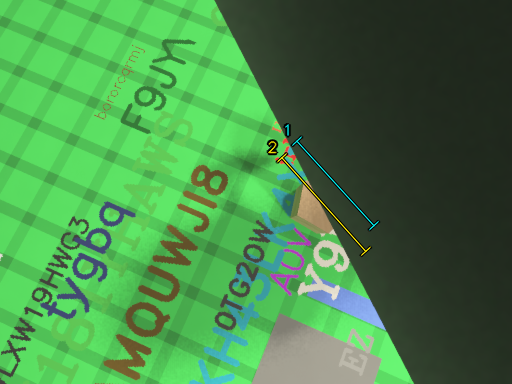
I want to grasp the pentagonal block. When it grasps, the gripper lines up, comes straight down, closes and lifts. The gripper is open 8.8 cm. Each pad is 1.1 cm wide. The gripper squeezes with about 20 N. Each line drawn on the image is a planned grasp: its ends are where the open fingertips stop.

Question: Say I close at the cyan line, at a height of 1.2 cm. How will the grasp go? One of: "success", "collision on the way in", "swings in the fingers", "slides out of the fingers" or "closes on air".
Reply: slides out of the fingers
